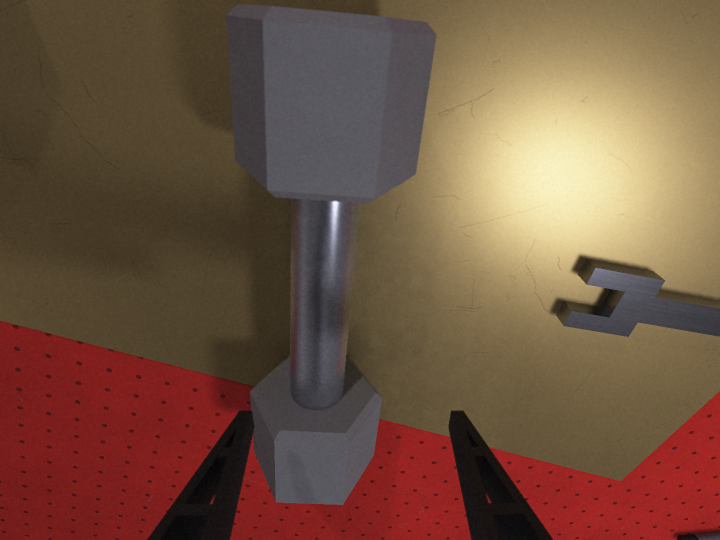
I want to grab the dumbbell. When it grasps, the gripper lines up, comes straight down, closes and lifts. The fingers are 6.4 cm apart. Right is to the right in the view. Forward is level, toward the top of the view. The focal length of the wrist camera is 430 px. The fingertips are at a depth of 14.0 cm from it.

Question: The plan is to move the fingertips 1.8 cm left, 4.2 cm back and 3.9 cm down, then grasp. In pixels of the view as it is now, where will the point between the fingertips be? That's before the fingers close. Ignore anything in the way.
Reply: [312, 413]

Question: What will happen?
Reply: It slips out of the fingers as they lift.
